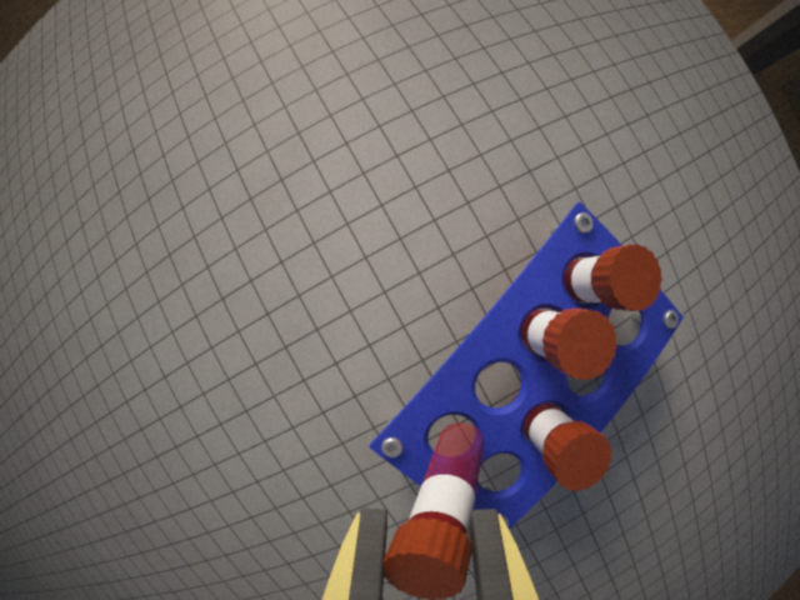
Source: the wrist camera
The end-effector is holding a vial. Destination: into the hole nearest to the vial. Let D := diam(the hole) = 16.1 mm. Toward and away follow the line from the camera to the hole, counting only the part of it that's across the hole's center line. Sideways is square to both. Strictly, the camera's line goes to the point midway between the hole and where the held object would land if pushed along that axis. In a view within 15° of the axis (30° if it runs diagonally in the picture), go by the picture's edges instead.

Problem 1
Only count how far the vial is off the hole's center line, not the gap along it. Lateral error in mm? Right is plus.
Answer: 2.8 mm
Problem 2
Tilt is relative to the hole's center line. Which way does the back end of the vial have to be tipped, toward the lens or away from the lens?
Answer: Toward the lens
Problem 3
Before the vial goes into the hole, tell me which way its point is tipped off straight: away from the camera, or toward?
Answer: Toward
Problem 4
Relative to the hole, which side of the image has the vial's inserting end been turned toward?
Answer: Right
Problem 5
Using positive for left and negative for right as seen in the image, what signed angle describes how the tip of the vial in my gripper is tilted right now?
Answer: -20°
